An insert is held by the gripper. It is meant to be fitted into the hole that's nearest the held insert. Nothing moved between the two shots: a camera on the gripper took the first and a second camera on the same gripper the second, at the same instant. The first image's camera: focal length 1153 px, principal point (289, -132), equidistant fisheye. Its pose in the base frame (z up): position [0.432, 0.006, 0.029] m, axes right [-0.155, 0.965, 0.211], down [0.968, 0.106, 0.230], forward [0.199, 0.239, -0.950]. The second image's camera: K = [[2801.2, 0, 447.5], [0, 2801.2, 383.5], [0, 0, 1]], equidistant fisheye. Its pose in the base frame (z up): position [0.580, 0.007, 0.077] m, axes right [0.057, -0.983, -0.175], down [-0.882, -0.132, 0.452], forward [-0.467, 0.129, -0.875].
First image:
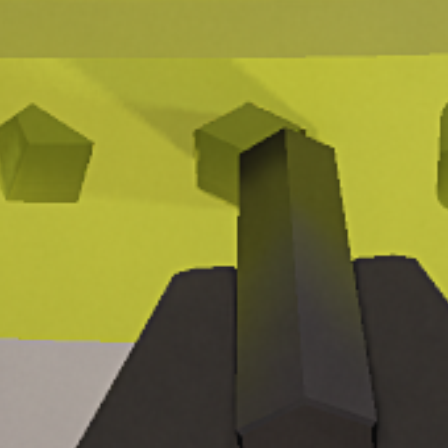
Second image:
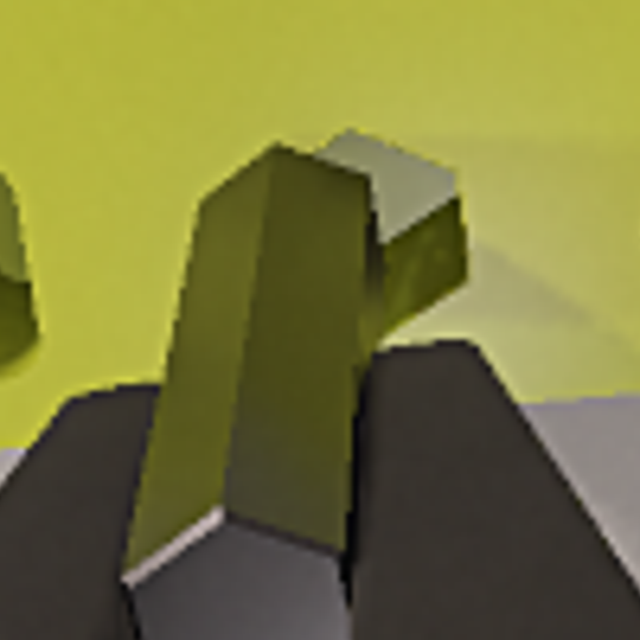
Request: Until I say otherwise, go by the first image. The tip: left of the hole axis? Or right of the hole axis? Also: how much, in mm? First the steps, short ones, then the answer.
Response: Tip at (287, 173), hole at (250, 160)
Gap along the axis ≈ 1.1 mm
Pushed straight in, it lands at (287, 169)
Its miss has a component of 37.2 px right
Scale that way ≈ 7.88 px/mm
Offset = 37.2 / 7.88 = 4.7 mm
Answer: right, 4.7 mm
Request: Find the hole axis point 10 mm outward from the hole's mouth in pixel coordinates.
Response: (250, 199)
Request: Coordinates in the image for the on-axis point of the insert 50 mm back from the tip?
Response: (307, 436)
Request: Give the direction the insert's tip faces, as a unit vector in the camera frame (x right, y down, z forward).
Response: [-0.04, -0.23, 0.97]
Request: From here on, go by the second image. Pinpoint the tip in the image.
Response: (293, 230)
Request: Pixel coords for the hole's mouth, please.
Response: (363, 236)
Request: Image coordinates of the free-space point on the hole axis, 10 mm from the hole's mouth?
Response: (359, 295)
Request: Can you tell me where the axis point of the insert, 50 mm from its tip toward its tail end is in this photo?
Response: (247, 596)
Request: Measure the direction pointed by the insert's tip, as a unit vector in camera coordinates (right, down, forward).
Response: [0.00, -0.44, 0.90]
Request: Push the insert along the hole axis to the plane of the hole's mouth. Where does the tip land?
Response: (294, 224)
